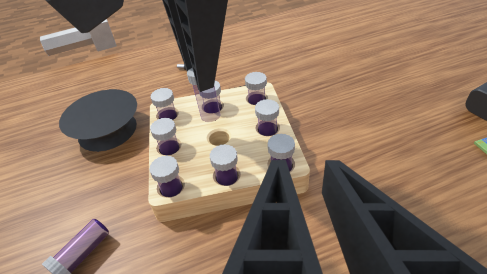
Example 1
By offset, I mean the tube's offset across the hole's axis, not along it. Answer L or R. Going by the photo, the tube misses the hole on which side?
L
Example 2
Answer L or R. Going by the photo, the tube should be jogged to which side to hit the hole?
R
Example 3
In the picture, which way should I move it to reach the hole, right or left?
right
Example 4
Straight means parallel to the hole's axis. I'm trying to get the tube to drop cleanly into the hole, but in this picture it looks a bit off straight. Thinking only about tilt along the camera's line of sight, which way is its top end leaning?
Away from the camera
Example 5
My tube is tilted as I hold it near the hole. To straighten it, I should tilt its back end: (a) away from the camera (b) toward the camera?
b
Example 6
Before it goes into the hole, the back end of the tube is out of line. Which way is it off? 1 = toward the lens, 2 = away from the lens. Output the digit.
2
